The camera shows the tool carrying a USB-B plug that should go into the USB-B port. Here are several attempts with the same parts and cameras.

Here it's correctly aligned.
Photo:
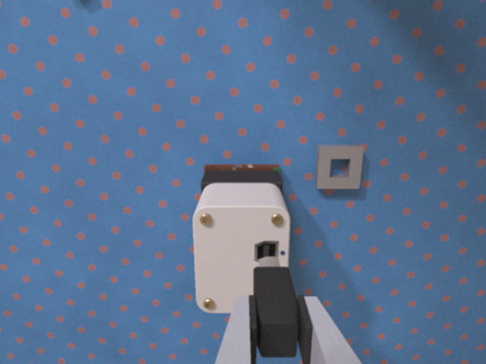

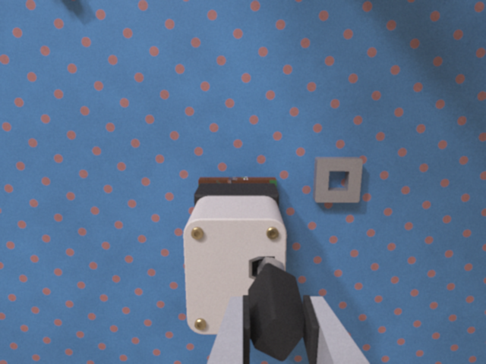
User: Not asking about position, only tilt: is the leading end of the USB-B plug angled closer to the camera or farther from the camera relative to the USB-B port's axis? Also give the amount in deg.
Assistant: closer, 2.1°

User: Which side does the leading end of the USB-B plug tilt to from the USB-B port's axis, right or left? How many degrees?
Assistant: right, 1.2°

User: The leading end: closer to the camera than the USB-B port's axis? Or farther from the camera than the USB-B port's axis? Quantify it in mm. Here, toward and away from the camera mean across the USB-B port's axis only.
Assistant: closer, 1.4 mm

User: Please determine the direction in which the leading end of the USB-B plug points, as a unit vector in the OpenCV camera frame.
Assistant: [0.01, -0.26, 0.96]

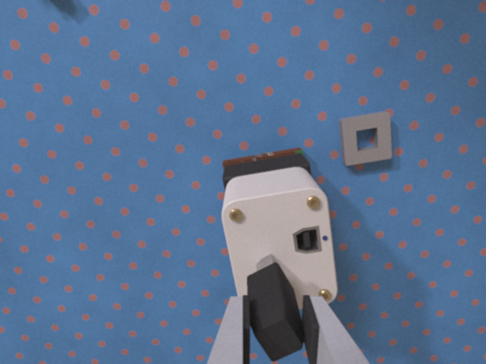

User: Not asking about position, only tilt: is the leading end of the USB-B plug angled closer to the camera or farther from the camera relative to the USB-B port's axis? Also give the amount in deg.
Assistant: farther, 0.1°

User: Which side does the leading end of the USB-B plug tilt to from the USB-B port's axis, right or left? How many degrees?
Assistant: left, 0.1°

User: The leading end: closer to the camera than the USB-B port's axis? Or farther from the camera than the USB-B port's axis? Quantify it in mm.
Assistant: farther, 6.2 mm

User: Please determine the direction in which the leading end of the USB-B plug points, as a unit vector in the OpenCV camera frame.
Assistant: [0.00, -0.27, 0.96]

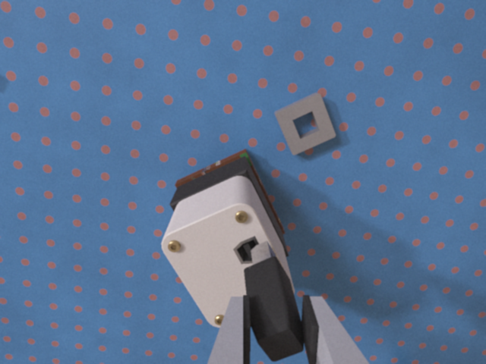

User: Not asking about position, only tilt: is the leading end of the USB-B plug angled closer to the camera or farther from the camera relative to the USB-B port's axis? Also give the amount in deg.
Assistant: closer, 9.2°

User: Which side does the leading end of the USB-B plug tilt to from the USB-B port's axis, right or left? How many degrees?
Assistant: left, 2.1°

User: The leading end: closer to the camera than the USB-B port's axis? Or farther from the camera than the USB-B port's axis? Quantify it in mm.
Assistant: closer, 1.7 mm

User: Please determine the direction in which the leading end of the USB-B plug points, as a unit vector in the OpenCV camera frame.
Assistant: [-0.07, -0.48, 0.88]

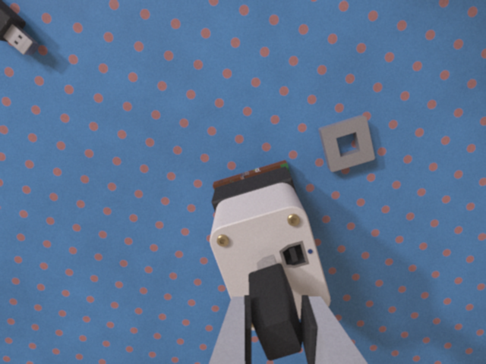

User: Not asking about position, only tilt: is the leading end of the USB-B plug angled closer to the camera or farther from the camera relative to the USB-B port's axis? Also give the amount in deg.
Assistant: 0.0°

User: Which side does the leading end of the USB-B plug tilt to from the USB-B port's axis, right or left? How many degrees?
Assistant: 0.0°

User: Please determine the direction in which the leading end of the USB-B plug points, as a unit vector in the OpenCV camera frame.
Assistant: [0.00, -0.28, 0.96]

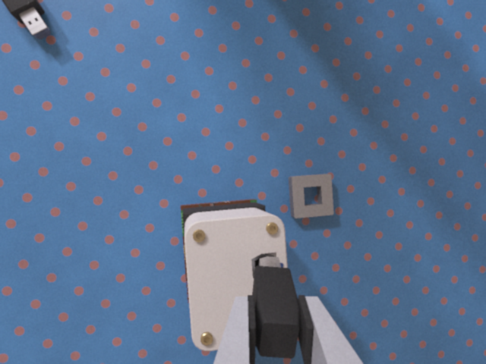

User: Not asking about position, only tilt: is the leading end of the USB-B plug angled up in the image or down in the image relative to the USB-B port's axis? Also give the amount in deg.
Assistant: up, 15.7°

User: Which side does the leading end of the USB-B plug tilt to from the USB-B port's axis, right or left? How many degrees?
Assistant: right, 9.5°

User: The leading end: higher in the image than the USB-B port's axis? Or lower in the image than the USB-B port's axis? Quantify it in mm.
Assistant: higher, 1.3 mm

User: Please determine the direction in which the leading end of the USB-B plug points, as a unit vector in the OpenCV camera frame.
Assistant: [0.00, -0.28, 0.96]

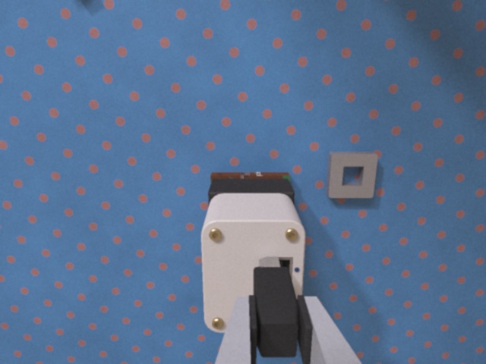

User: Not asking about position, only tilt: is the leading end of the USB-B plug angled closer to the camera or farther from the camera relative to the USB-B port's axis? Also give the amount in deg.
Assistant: farther, 0.1°

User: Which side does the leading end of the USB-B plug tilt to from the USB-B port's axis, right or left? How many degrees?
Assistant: 0.0°

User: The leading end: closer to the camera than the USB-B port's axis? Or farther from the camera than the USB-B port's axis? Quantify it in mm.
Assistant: closer, 2.9 mm

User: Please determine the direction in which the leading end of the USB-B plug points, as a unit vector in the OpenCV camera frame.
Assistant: [0.00, -0.27, 0.96]

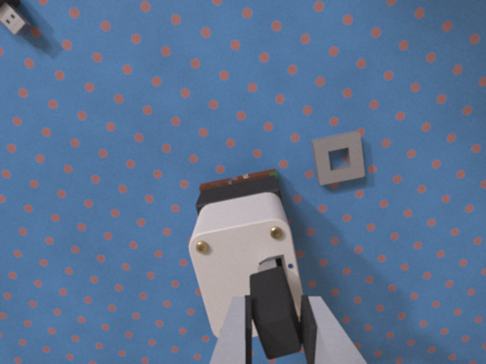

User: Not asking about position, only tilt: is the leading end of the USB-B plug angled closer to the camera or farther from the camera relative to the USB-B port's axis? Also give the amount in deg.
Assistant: farther, 4.1°

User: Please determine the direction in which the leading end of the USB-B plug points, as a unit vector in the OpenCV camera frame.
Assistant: [0.01, -0.21, 0.98]
